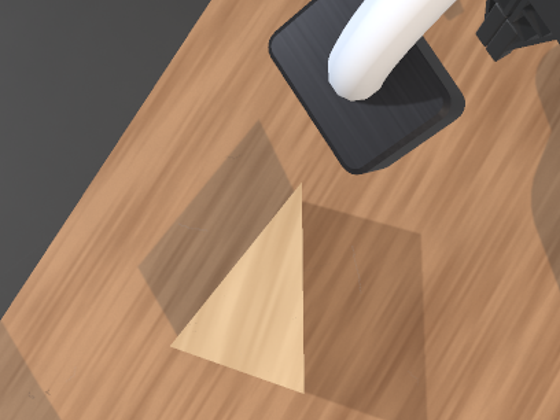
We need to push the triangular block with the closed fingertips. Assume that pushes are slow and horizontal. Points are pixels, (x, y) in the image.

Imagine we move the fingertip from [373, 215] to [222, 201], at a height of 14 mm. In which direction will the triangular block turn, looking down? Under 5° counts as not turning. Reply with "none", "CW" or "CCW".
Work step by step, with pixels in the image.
In the image, it goes mostly left.
The center of mass is at [259, 307].
The push's line passes above the center of mass.
Pushing left, above the center of mass, turns it counterclockwise.
Answer: CCW
